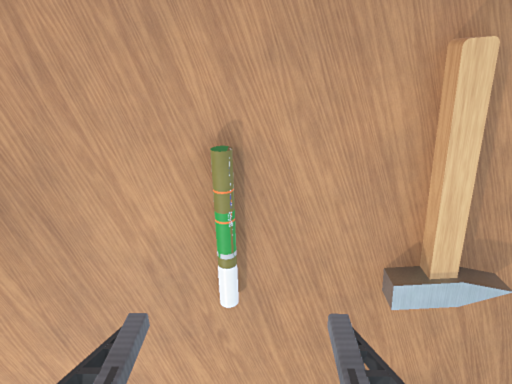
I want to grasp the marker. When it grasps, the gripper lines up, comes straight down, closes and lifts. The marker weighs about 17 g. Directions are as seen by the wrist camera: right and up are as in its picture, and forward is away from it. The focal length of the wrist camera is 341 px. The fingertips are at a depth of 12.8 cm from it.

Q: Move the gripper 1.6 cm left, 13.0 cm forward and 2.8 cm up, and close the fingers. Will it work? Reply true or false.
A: false

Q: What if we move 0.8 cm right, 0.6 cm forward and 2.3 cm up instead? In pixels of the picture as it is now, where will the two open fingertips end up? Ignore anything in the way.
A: (173, 254) and (344, 254)

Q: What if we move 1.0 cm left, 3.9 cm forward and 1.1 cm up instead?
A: (153, 266) and (289, 266)

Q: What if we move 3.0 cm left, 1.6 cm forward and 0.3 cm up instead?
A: (90, 297) and (248, 298)

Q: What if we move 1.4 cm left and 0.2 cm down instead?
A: (113, 325) and (291, 326)

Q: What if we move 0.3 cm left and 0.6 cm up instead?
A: (142, 303) and (320, 303)

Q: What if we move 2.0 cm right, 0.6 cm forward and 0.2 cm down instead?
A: (205, 319) and (376, 320)

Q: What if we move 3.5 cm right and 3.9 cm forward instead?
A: (245, 289) and (383, 290)
